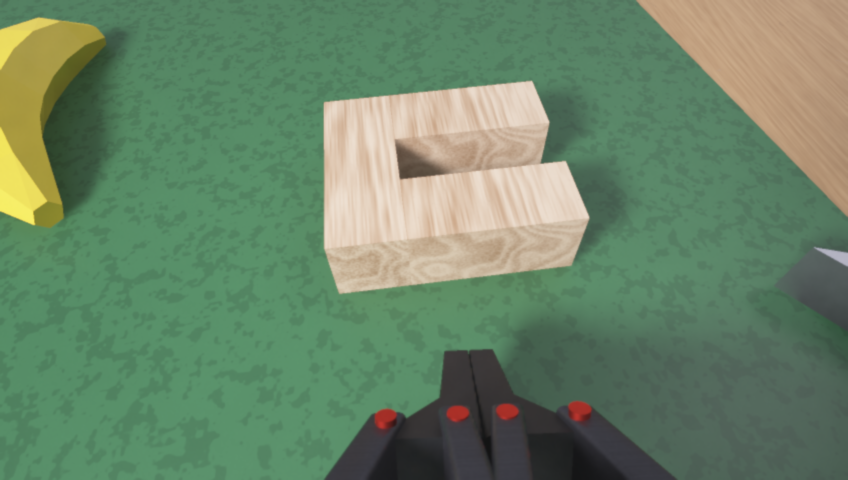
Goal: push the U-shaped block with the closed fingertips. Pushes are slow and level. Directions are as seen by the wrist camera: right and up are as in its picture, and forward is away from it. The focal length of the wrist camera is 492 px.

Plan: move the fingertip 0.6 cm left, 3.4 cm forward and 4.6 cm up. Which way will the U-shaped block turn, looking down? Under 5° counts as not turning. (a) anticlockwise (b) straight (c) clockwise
b

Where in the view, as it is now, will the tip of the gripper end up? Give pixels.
[442, 220]

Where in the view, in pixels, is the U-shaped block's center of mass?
[433, 181]
